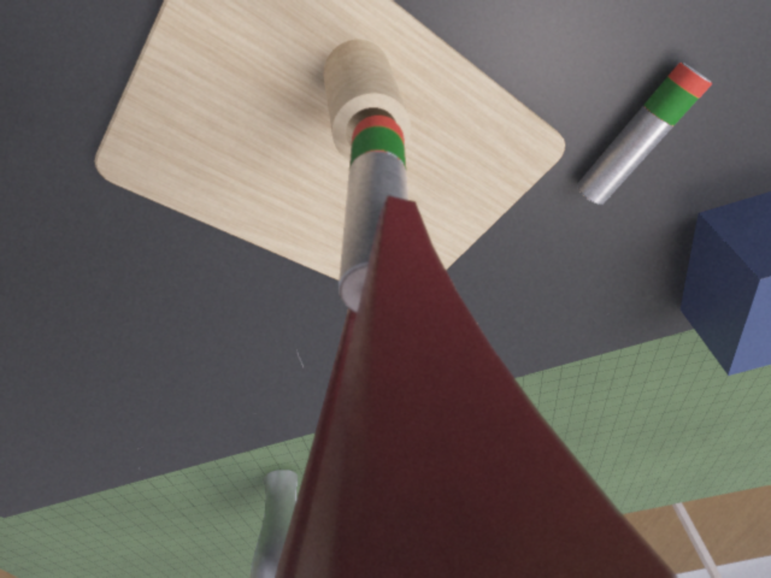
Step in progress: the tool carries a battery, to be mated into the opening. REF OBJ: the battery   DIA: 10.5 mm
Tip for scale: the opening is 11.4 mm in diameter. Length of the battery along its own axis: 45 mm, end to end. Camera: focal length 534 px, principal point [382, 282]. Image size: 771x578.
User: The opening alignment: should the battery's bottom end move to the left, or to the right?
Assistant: Left
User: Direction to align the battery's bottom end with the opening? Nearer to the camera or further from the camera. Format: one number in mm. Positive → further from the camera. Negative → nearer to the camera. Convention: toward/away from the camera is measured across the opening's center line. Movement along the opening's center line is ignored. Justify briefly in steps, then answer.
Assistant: Tip at [378, 139], opening at [371, 131]
Gap along the axis ≈ 9.9 mm
Pushed straight in, it lands at [371, 116]
Its miss has a component of 15.0 px nearer to the camera
Scale that way ≈ 4.26 px/mm
Offset = 15.0 / 4.26 = 3.5 mm
Final answer: +3.5
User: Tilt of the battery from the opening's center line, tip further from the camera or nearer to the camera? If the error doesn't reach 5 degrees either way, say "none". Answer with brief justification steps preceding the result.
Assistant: Tip at [378, 139]
20 mm back along its center line: [377, 195]
If it were straight, that would be at [393, 198]
The difference has a component of 5.7 px nearer to the camera
At about 4.75 px/mm, that's 5.7 / 4.75 = 1.2 mm
Its back end leans asin(1.2 / 20) = 3° that way, so its tip points further from the camera
Final answer: none
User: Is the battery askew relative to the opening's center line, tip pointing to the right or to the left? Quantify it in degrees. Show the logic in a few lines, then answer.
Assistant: Tip at [378, 139]
20 mm back along its center line: [377, 195]
If it were straight, that would be at [393, 198]
The difference has a component of 15.0 px to the left
At about 5.82 px/mm, that's 15.0 / 5.82 = 2.6 mm
Its back end leans asin(2.6 / 20) = 7° that way, so its tip points to the right
Final answer: Right, 7 degrees
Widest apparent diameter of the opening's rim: 52 px
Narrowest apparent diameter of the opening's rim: 47 px
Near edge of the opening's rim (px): [365, 108]
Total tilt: 8 degrees
